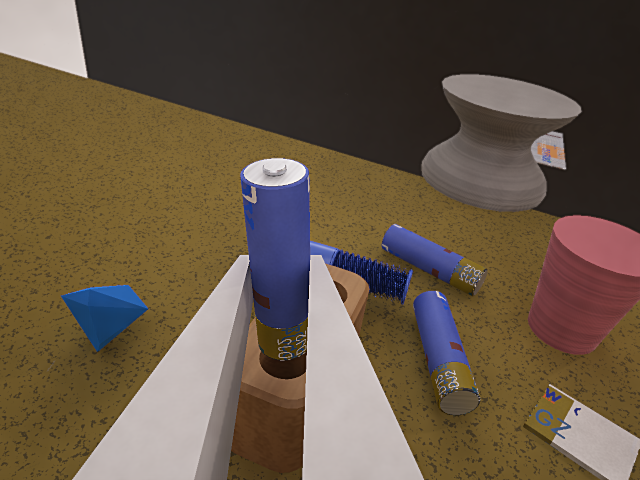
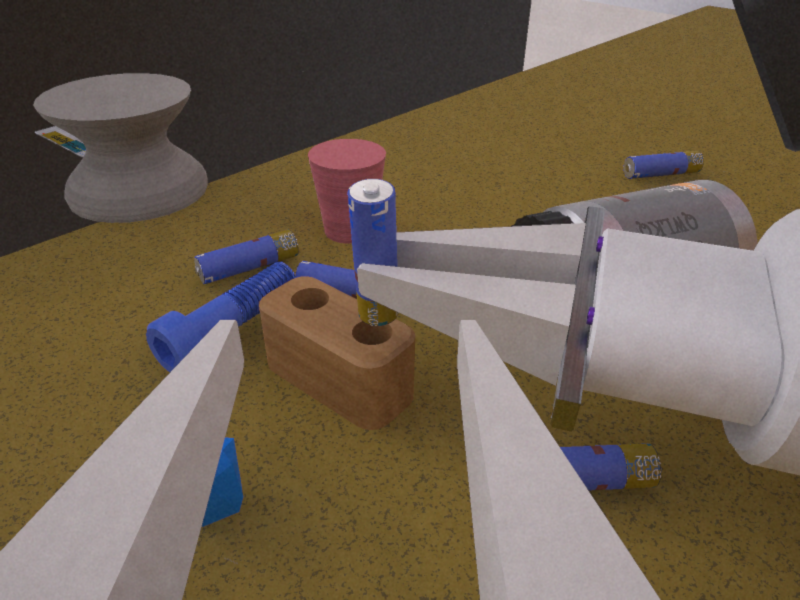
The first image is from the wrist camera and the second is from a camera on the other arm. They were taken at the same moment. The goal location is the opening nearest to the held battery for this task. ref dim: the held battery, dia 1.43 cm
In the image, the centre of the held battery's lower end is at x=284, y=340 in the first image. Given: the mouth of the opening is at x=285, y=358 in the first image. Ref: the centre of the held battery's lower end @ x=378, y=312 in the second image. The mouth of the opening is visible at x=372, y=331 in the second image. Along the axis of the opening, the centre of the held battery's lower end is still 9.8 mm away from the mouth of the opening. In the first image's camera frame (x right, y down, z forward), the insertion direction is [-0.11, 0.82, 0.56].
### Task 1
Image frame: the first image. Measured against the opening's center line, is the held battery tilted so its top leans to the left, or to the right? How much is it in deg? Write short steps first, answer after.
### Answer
Lower end at x=284, y=340
50 mm back along its center line: x=274, y=171
If it were straight, that would be at x=300, y=172
The difference has a component of 25.7 px to the left
At about 4.82 px/mm, that's 25.7 / 4.82 = 5.3 mm
Its top leans asin(5.3 / 50) = 6° that way, so its lower end points to the right
Answer: 6° left

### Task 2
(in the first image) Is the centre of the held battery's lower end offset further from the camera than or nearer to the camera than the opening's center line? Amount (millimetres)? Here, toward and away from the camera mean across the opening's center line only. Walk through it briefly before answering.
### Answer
The first image: lower end at x=284, y=340, opening at x=285, y=358
The second image: lower end at x=378, y=312, opening at x=372, y=331
Let g be the gap along the axis, d the offset away from the first image's camera, and s the offset to the right in the first image
s ≈ -0.6 mm
In the first image it looks 4.5 mm out along the axis: 0.66 g + 0.75 d = 4.5
In the second image it looks 2.4 mm across the axis (right is positive): -0.93 d + 0.36 s = 2.4
Solving: g = 10.0 mm, d = -2.8 mm
Answer: 2.8 mm nearer

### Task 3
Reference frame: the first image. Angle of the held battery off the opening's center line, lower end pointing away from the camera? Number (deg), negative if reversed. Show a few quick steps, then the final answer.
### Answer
If it were straight, the held battery would be seen about 44° from end-on
It's seen about 44° from end-on
Its top leans 44 - 44 = 0°
Answer: 0

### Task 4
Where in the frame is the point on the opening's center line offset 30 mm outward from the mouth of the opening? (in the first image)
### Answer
x=293, y=275

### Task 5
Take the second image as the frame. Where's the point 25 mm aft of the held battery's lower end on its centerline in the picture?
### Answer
x=375, y=256

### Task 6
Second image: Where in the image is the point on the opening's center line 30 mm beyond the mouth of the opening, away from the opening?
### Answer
x=370, y=262

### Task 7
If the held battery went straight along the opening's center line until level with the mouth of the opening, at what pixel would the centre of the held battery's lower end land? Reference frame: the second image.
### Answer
x=378, y=334

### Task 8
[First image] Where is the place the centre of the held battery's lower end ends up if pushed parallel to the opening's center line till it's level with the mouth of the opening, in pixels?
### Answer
x=282, y=365

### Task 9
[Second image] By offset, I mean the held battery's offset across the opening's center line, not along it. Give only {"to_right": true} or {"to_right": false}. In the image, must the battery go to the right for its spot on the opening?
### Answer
{"to_right": false}

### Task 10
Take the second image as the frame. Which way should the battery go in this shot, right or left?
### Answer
It should go left.
